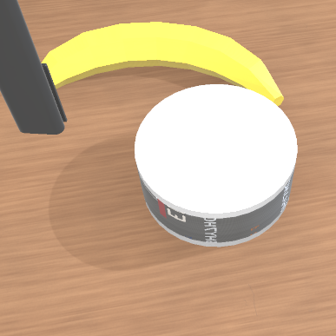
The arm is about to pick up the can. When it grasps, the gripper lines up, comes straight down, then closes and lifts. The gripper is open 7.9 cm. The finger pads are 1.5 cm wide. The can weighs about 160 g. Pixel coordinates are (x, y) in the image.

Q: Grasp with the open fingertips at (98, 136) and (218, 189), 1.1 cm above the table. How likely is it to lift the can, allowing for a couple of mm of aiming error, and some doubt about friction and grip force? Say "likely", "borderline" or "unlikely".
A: unlikely
